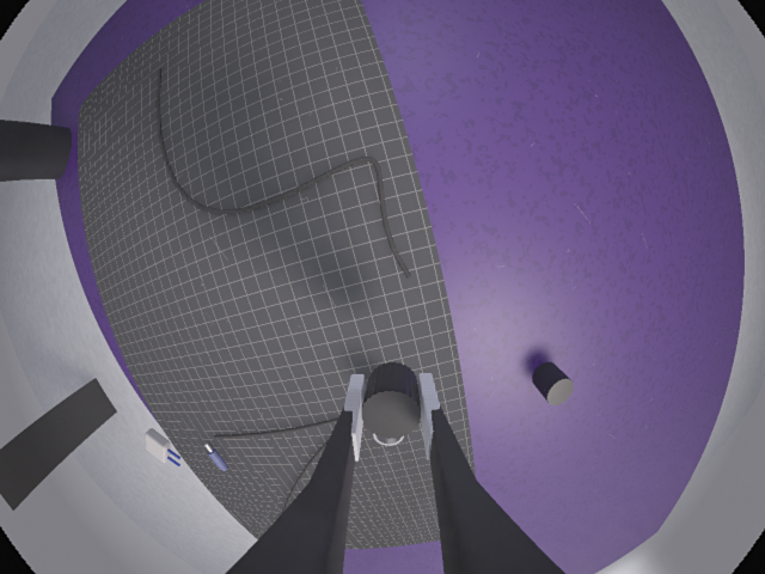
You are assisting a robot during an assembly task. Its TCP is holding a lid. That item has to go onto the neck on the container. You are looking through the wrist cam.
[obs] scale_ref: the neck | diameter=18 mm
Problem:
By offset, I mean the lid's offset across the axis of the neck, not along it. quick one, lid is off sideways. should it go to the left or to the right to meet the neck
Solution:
to the left
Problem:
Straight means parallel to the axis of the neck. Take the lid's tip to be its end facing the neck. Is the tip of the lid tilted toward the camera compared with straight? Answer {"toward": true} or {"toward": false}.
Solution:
{"toward": false}
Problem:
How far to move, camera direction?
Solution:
42.7 mm away from the camera.
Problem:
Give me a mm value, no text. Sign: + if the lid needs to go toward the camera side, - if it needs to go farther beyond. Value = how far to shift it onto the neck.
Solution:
-42.7
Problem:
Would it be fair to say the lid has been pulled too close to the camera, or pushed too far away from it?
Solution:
pulled
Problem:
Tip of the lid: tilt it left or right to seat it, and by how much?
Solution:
Left by 2°
